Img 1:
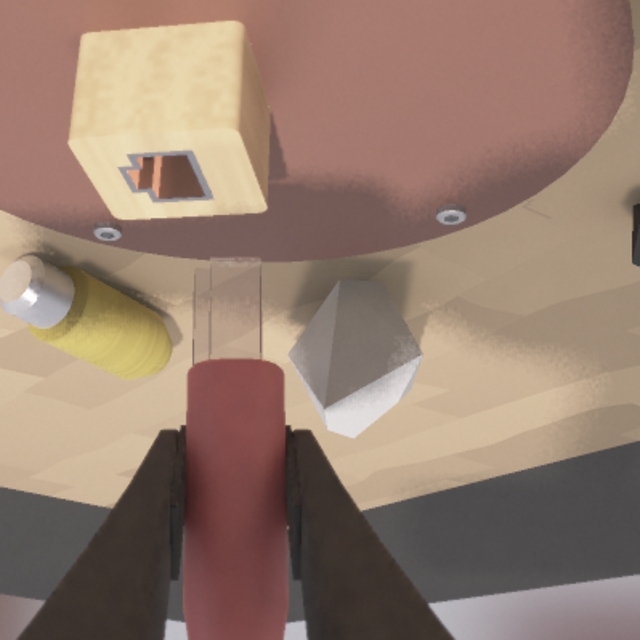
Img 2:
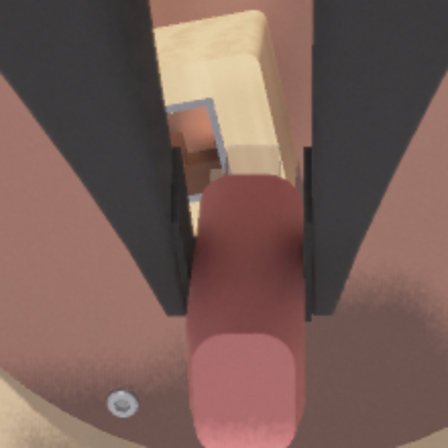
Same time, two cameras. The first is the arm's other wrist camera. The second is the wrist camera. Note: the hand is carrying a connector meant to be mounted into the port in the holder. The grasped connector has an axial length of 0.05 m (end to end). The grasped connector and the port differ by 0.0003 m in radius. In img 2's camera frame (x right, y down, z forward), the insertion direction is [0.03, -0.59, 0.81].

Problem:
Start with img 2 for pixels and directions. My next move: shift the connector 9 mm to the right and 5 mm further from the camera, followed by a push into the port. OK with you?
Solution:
No. That move goes the wrong way. Swing the connector's rear end 2 degrees to the left, pivoting on its leading end. Twist it 11 degrees anticlockwise, as seen from its rear end. Move the connector 9 mm to the left and 5 mm further from the camera. Then push it straight in.
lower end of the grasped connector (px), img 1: (235, 274)
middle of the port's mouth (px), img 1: (171, 177)
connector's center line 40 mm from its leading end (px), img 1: (235, 579)
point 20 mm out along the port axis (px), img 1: (161, 307)
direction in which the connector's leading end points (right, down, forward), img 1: [0.00, -0.90, 0.43]
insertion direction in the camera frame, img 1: [0.05, -0.91, 0.42]
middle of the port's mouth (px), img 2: (191, 152)
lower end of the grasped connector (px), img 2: (254, 186)
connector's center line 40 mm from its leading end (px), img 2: (246, 347)
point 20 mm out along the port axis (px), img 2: (175, 218)
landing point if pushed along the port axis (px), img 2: (262, 136)
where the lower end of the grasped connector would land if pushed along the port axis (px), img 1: (240, 171)
